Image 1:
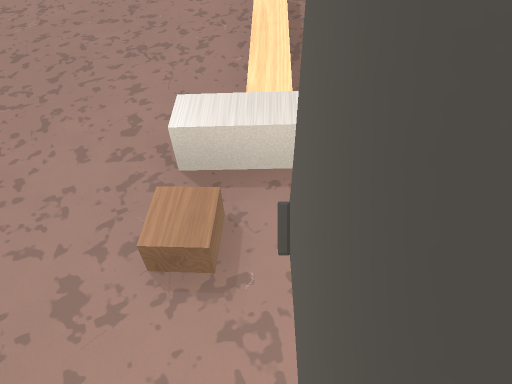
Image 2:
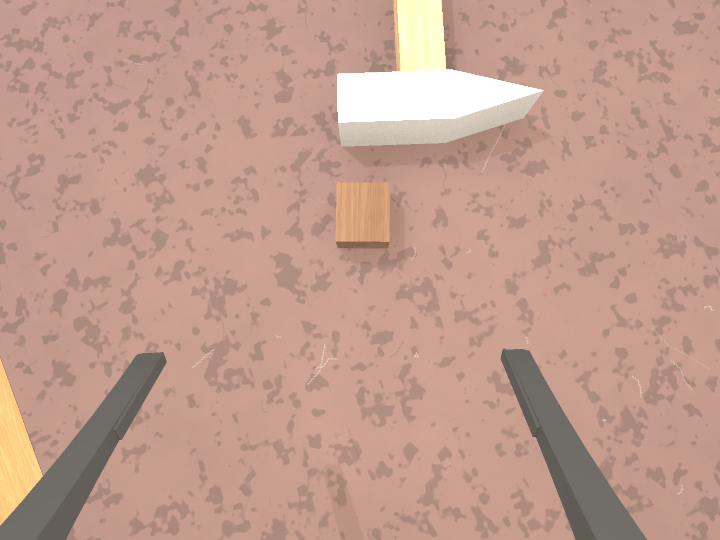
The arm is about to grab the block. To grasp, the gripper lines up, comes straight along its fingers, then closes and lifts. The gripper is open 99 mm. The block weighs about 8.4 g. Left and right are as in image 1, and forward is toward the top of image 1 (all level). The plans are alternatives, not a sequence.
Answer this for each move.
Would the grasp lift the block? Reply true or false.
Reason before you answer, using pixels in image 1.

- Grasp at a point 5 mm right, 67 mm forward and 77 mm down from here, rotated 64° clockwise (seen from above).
Open fingertips: [138, 144] and [204, 321]
Their height above the table: 15 mm
Way in: clear.
The fingers overlap it by 4 mm from their tips.
They meet a corner or a slope.
That's too steep for friction to hold.
Answer: false

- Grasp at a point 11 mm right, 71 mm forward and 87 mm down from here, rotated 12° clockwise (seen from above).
Open fingertips: [80, 204] and [300, 243]
Their height above the table: 6 mm
Way in: clear.
The fingers overlap it by 16 mm from their tips.
Width at the pads: 29 mm
Once gripped, the pads press on it about 10° from head-on.
Weight: about 8.4 g
Center of mass: [184, 228]
The pads can hold that.
Answer: true

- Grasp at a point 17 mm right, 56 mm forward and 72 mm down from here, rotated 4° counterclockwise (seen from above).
Open fingertips: [55, 234] and [323, 221]
Their height above the table: 21 mm
Way in: clear.
Between the pads: nothing. They close 3 mm short of it.
Answer: false
